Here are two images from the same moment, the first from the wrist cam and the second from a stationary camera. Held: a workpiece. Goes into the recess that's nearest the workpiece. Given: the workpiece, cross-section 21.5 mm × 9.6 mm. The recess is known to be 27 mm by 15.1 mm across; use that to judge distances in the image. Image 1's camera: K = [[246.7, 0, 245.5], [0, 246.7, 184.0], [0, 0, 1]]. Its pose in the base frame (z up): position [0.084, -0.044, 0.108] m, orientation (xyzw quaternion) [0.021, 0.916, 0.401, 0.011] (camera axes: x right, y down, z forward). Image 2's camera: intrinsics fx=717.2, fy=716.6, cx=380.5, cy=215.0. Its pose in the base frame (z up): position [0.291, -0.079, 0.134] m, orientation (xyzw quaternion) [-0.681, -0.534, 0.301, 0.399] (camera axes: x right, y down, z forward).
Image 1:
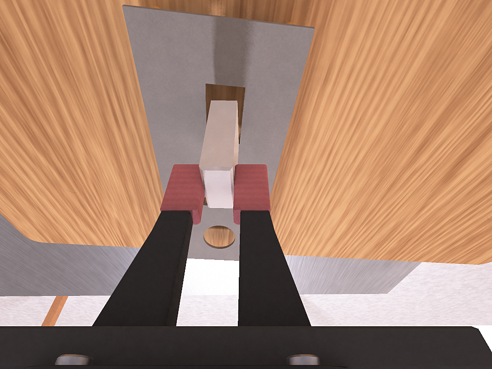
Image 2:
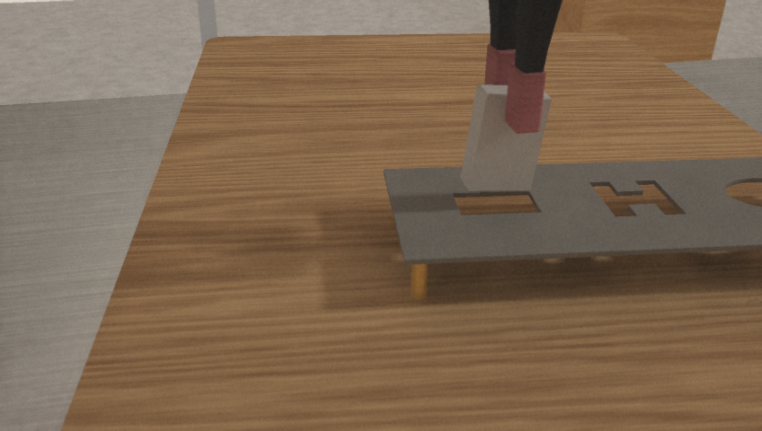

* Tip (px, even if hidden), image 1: [226, 123]
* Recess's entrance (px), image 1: [224, 116]
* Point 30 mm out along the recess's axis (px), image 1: [218, 165]
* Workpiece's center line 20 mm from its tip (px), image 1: [222, 159]
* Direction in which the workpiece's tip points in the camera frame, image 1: [0.02, -0.79, 0.61]
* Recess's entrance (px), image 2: [496, 202]
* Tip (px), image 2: [494, 186]
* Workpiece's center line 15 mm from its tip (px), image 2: [503, 145]
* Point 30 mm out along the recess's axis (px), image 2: [505, 119]
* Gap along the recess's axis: 6 mm
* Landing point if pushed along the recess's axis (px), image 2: [493, 201]
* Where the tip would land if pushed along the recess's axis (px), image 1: [227, 115]

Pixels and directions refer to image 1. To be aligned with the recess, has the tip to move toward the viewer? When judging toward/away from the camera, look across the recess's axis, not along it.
No

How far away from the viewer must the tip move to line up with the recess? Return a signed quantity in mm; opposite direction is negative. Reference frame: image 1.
+1

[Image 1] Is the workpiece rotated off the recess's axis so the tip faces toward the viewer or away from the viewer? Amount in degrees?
Toward, 5°

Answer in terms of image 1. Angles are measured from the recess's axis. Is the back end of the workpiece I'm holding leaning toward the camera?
No.

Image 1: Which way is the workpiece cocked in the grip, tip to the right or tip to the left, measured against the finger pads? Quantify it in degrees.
Right, 1°

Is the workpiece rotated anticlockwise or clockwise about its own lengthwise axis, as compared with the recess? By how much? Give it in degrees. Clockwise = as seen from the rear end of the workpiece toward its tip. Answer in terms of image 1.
Anticlockwise, 6°

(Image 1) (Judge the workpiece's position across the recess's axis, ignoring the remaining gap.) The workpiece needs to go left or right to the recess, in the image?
Left
